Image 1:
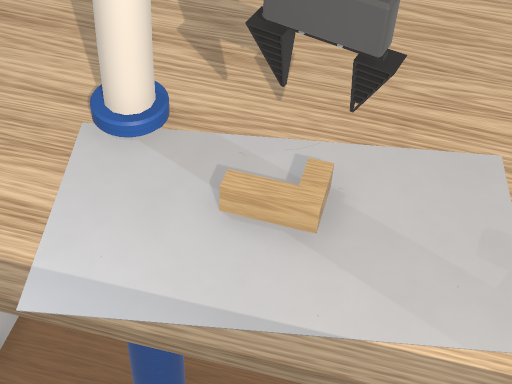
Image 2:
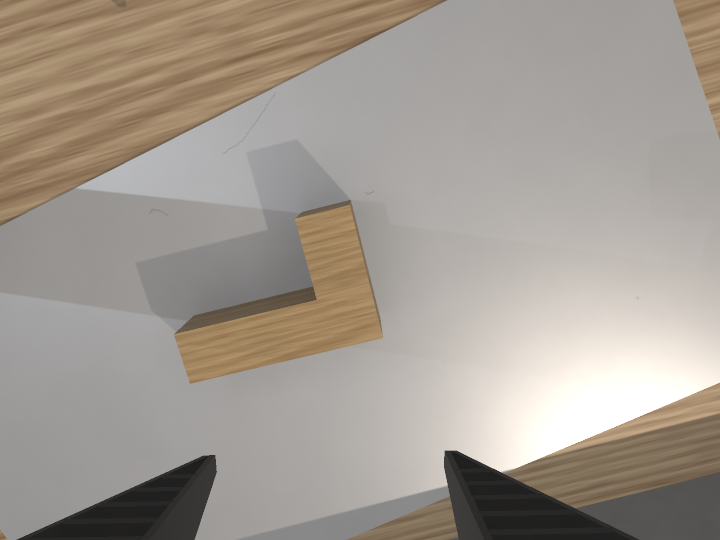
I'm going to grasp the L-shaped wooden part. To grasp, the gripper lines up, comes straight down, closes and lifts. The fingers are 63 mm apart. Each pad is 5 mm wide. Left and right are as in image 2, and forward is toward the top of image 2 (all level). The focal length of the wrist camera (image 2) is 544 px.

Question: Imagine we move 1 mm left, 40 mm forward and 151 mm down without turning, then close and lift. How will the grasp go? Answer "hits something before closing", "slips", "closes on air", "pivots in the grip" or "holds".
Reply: holds
